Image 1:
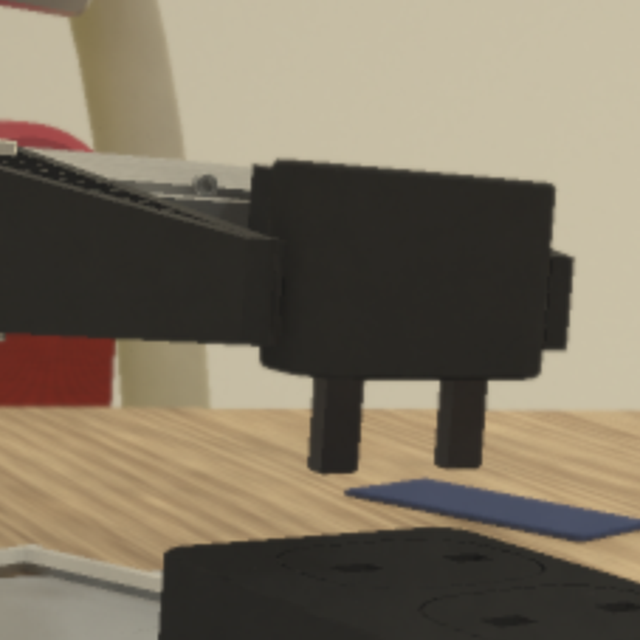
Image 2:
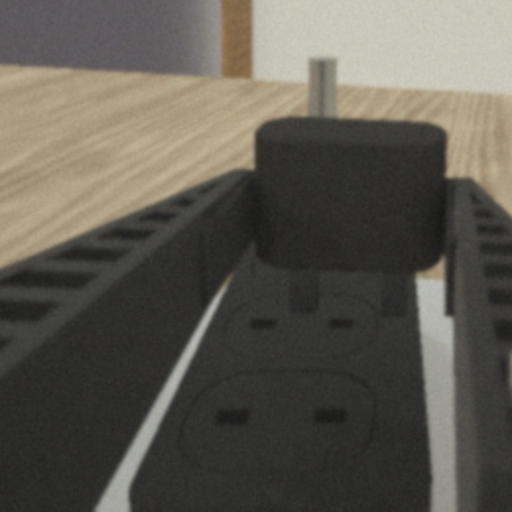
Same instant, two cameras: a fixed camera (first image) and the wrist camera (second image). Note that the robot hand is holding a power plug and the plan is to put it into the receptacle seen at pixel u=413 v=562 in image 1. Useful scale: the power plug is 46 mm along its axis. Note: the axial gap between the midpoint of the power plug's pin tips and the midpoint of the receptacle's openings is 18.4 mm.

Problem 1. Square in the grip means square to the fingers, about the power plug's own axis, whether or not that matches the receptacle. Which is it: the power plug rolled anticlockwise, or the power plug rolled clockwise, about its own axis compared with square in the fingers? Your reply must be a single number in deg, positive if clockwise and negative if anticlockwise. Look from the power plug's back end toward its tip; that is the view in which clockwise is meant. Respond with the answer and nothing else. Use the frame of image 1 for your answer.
0
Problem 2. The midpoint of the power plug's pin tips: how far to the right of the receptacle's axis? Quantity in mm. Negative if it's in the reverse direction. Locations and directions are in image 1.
-3.7
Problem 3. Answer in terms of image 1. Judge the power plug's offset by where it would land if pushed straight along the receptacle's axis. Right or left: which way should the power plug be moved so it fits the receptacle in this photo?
right
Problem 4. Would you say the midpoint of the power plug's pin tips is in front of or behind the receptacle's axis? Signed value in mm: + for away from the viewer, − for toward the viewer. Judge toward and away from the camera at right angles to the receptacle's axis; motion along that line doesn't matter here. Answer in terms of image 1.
-19.2
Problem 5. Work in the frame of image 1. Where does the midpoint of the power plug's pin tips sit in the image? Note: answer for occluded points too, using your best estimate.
(396, 470)
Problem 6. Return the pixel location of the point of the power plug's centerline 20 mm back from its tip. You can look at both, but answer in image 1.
(406, 341)
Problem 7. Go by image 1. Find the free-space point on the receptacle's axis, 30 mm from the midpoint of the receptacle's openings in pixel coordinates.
(427, 383)
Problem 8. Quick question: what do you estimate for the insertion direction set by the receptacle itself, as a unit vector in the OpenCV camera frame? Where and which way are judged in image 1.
[-0.09, 0.99, 0.08]
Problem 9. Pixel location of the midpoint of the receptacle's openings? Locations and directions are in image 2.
(281, 416)
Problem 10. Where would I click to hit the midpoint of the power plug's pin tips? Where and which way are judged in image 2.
(349, 311)
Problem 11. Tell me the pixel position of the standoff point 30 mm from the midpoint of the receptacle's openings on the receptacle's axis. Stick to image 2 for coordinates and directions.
(281, 294)
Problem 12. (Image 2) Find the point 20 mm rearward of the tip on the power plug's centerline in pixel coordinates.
(350, 234)
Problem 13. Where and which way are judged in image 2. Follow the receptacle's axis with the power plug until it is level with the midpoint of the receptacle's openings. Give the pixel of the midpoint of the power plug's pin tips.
(347, 379)
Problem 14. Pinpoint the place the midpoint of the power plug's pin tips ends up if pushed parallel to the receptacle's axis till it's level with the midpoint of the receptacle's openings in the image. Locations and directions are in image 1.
(387, 586)
